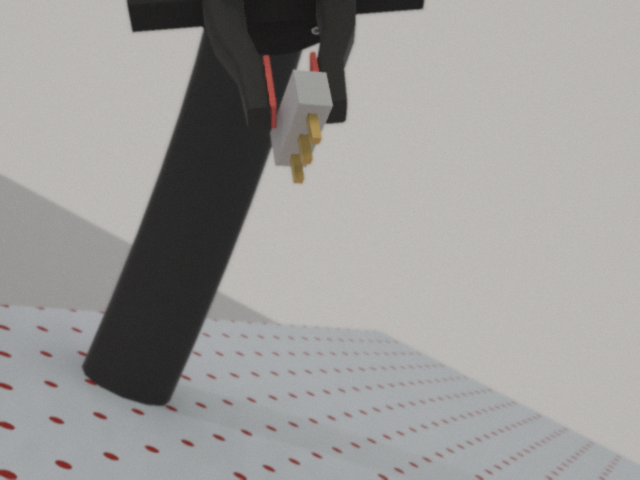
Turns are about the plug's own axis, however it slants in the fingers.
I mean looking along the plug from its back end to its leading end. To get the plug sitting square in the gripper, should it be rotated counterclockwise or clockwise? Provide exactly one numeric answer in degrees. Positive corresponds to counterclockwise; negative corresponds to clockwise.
-15

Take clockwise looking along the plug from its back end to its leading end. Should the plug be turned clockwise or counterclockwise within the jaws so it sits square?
Clockwise

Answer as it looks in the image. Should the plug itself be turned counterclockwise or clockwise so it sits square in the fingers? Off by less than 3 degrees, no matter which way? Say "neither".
Counterclockwise
